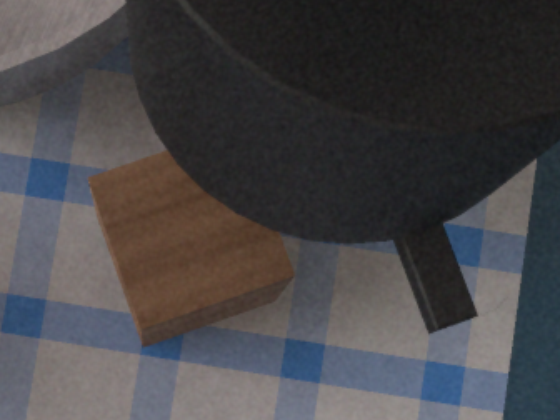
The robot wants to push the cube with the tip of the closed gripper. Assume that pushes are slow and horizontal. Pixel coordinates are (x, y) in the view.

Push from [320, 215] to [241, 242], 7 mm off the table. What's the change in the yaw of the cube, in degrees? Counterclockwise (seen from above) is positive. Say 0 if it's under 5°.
0
